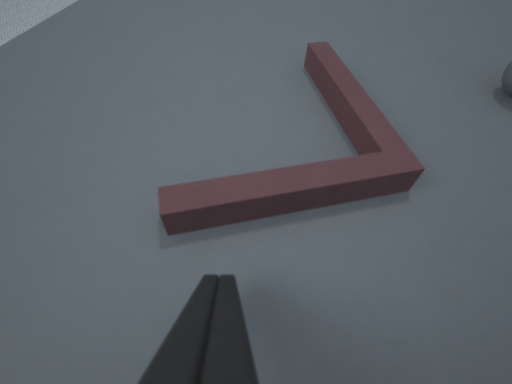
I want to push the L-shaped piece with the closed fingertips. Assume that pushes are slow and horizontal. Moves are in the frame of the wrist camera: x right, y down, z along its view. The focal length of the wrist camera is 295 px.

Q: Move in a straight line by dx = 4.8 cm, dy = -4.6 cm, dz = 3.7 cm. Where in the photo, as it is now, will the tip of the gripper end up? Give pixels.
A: (320, 179)

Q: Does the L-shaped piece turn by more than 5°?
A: No.

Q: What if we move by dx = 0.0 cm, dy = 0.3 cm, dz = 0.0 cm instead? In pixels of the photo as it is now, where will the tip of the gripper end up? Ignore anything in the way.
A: (219, 299)

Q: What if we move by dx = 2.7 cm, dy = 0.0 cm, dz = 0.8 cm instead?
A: (285, 284)

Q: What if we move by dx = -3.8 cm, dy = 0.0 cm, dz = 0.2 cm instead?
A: (127, 289)
